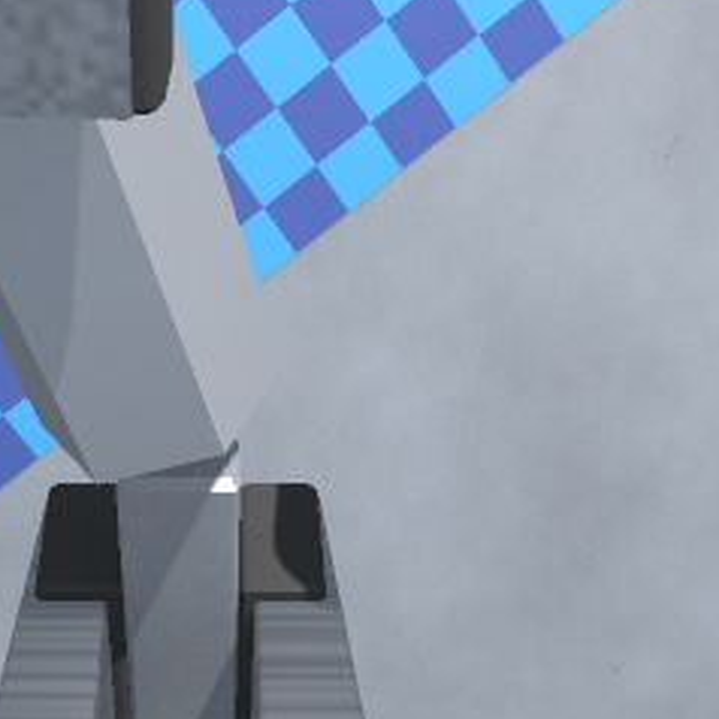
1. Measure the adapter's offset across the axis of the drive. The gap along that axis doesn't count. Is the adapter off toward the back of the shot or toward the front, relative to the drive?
Toward the front
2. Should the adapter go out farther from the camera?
Yes
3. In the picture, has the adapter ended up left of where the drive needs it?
Yes
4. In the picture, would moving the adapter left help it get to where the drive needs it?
No
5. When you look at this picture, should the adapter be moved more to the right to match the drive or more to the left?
right
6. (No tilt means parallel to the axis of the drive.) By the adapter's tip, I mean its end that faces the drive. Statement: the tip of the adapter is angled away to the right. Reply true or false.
true
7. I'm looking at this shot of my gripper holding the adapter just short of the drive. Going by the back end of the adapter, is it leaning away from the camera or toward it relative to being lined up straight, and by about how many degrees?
Toward the camera, 3°
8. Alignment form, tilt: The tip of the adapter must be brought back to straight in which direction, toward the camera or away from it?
The tip must be brought back 3° toward the camera.
